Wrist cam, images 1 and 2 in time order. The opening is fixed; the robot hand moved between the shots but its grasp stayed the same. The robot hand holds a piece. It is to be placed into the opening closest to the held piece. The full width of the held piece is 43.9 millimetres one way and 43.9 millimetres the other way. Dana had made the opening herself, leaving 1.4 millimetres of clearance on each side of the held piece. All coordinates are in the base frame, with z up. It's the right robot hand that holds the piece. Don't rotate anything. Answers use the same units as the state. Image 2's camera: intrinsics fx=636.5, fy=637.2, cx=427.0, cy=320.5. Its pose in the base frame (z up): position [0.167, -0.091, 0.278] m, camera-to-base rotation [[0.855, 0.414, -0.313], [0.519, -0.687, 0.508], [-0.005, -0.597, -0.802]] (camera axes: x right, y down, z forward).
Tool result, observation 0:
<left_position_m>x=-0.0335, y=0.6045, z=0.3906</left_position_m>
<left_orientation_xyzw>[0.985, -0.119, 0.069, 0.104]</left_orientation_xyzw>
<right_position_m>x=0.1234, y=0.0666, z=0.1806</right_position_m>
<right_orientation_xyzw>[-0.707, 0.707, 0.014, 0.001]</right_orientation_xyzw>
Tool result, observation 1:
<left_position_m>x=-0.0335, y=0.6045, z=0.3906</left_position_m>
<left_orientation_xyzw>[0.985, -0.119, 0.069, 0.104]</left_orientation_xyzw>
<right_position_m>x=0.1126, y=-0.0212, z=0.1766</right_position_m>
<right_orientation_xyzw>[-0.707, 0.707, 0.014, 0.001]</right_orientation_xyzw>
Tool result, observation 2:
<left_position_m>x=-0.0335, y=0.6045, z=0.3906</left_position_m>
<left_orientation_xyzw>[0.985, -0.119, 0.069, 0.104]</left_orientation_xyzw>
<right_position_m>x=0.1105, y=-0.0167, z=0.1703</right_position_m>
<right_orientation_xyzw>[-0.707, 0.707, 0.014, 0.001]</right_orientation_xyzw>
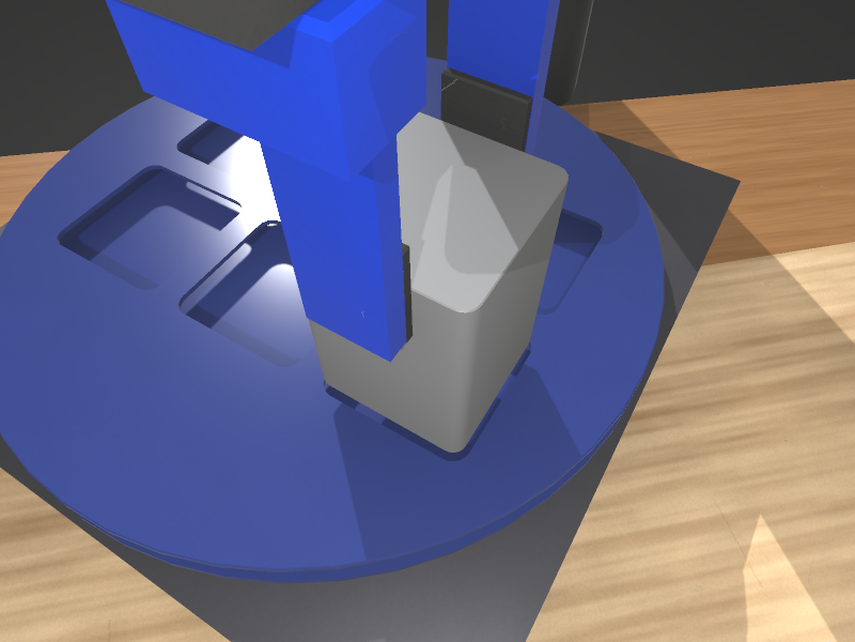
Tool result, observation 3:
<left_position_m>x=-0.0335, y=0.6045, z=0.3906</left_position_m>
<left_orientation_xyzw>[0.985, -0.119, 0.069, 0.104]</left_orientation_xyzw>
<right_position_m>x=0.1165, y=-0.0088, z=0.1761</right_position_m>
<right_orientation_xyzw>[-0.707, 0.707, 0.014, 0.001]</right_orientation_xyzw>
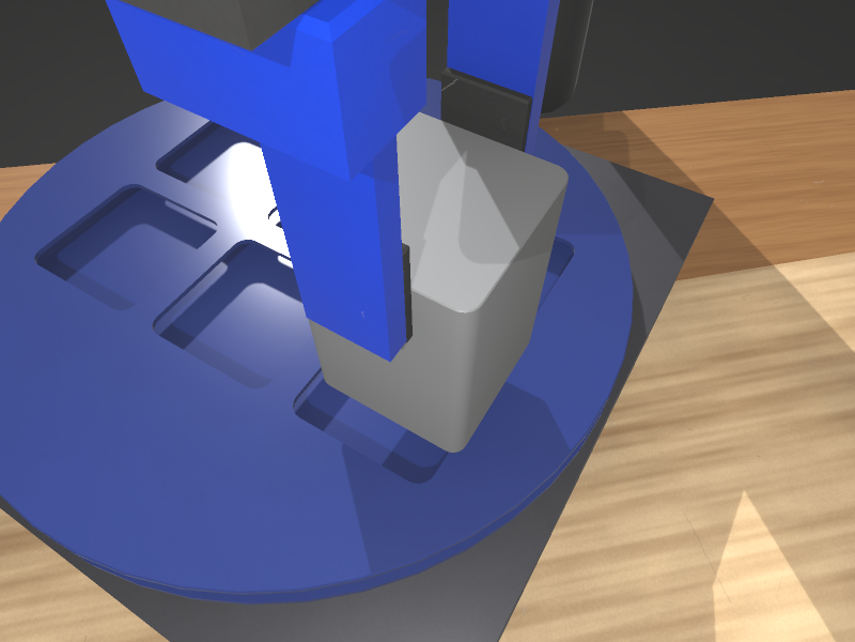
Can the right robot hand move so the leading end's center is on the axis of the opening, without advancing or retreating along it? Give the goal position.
x=0.1096, y=-0.0150, z=0.1761
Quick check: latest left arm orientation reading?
[0.985, -0.119, 0.069, 0.104]
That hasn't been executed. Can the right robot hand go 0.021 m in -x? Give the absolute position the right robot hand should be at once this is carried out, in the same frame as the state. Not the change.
x=0.0955, y=-0.0088, z=0.1761
